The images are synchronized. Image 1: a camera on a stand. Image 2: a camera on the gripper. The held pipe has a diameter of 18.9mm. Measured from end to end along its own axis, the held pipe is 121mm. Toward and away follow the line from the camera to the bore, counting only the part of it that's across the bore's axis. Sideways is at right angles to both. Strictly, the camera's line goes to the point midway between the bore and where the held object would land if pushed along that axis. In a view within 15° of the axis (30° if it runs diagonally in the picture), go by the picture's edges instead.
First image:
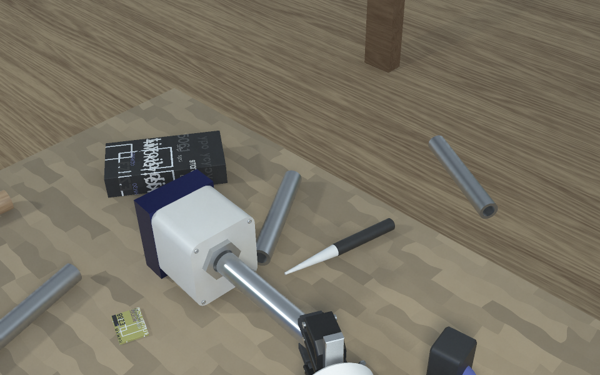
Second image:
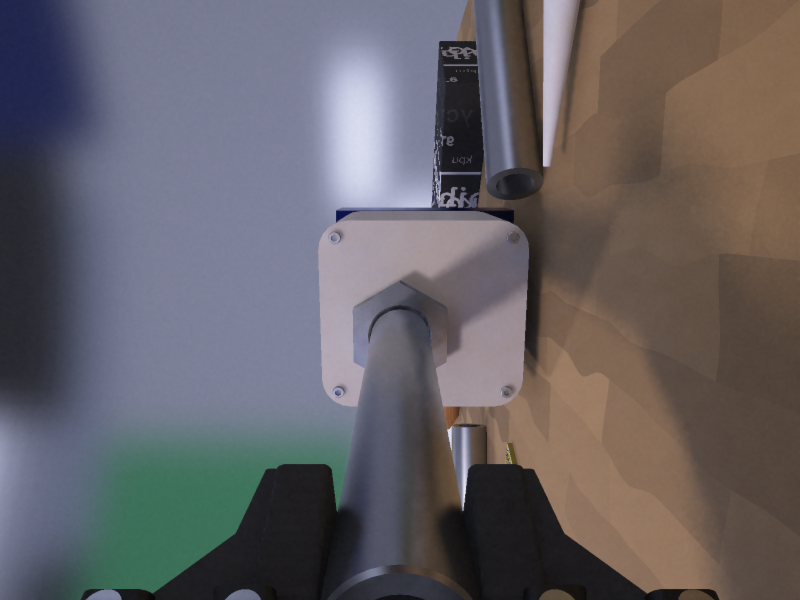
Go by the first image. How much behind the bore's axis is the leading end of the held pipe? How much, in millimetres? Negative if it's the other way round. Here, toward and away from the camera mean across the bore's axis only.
0.1
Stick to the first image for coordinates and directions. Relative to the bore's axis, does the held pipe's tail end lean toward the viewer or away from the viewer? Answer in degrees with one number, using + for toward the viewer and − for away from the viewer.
0
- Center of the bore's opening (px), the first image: [223, 261]
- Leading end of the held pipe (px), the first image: [225, 262]
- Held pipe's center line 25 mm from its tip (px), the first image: [245, 279]
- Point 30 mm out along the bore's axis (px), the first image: [246, 280]
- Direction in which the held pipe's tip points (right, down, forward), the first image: [-0.66, -0.45, 0.59]
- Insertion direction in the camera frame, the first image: [-0.66, -0.45, 0.59]
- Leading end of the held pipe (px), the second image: [400, 338]
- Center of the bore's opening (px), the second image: [400, 336]
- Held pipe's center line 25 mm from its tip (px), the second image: [400, 362]
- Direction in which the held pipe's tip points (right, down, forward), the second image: [0.00, -0.21, 0.98]
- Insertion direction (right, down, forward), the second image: [0.00, -0.21, 0.98]
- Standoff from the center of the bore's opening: 2.6 mm
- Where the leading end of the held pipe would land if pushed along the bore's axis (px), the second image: [400, 335]
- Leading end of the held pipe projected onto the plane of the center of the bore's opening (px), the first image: [223, 261]
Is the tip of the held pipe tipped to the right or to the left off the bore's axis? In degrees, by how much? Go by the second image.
0°
